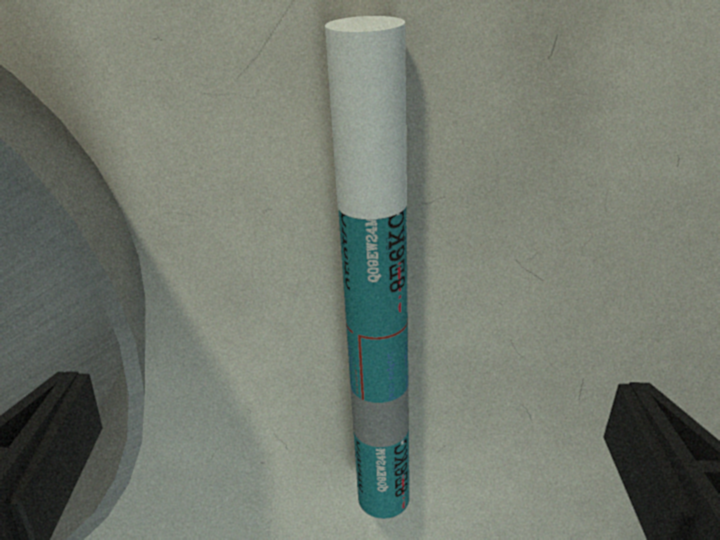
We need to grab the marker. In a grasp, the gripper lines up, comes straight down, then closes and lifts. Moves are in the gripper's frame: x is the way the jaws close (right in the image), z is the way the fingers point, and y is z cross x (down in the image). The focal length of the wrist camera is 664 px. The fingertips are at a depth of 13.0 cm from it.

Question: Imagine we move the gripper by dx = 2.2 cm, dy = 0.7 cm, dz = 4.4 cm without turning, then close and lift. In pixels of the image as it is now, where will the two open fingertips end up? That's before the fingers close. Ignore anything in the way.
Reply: [247, 306] and [636, 314]

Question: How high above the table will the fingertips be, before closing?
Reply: 0.7 cm

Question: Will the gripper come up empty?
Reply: No.
